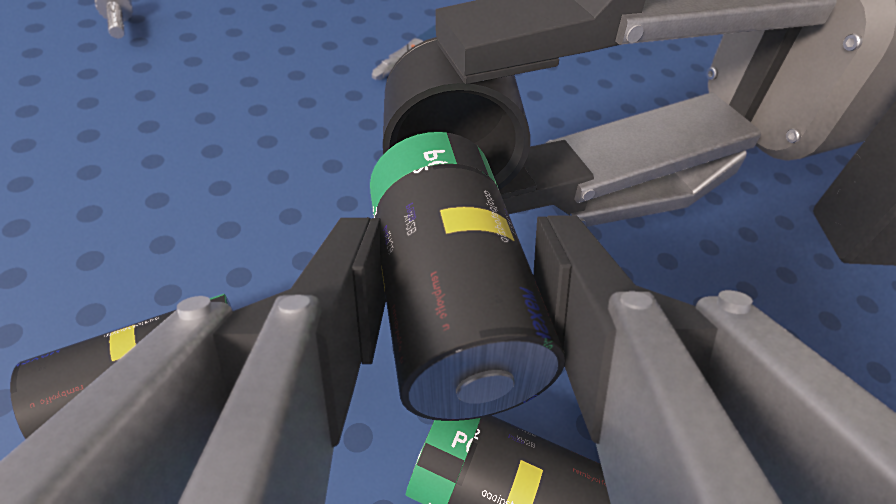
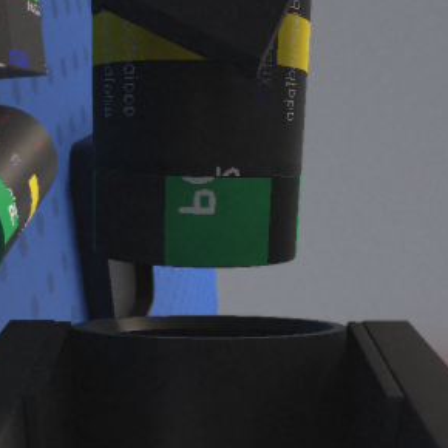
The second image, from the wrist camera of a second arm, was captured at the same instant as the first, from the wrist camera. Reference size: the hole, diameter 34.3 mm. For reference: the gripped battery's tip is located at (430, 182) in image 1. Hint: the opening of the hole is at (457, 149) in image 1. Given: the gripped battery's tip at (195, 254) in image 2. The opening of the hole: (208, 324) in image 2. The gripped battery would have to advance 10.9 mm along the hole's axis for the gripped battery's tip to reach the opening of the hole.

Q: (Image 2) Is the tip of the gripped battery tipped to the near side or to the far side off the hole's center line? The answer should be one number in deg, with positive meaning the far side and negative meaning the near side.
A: 7.7

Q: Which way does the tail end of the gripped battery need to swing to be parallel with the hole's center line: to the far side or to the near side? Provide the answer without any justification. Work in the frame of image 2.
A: Far side

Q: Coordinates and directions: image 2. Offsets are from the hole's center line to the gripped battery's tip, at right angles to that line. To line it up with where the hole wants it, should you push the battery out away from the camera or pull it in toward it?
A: Pull in

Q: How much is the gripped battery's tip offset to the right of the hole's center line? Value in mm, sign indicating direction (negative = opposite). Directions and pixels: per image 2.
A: -2

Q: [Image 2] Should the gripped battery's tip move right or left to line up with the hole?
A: Right

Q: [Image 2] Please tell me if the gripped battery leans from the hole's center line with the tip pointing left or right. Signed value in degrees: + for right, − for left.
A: -1.3

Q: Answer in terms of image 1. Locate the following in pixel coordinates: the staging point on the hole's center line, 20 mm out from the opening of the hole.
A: (462, 198)

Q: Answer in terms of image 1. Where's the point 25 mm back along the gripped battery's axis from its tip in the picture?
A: (448, 248)

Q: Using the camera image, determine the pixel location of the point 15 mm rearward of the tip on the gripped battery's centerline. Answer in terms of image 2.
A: (197, 159)

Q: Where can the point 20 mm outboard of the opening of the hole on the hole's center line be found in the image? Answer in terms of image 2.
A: (209, 193)

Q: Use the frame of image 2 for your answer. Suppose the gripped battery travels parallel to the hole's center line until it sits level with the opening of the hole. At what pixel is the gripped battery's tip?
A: (194, 320)

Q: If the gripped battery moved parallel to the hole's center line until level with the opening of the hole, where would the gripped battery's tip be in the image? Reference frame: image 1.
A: (429, 156)

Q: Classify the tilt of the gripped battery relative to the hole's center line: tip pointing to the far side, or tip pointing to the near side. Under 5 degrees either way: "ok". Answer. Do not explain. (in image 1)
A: ok
